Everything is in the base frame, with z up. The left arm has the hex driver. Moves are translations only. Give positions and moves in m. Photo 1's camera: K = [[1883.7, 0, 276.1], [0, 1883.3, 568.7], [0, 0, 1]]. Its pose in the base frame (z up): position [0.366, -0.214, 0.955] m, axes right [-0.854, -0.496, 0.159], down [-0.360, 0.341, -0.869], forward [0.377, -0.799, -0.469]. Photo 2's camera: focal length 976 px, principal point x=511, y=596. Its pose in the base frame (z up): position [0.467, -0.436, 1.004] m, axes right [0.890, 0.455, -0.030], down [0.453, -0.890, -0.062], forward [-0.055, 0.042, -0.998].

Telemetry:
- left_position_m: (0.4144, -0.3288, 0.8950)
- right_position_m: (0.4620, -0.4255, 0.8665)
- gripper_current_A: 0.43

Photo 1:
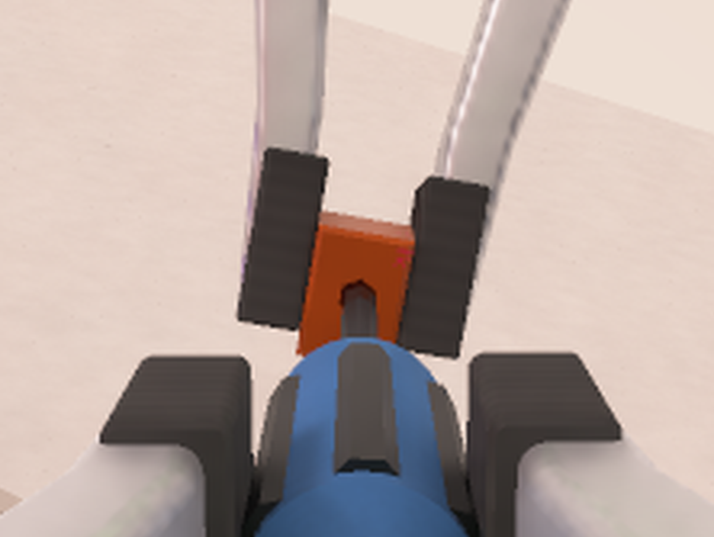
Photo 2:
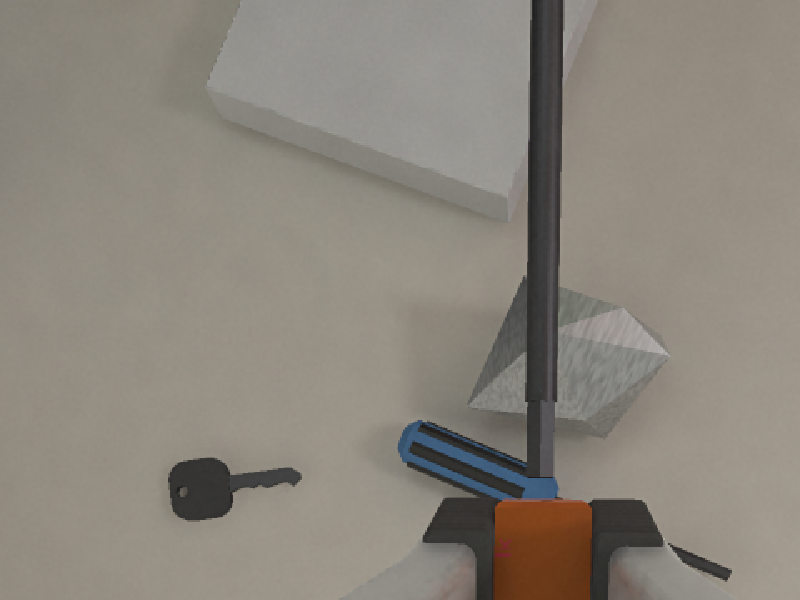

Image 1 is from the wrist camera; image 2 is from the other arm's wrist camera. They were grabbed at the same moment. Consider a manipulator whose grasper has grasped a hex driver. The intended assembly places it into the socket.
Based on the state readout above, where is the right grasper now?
(0.4620, -0.4255, 0.8665)
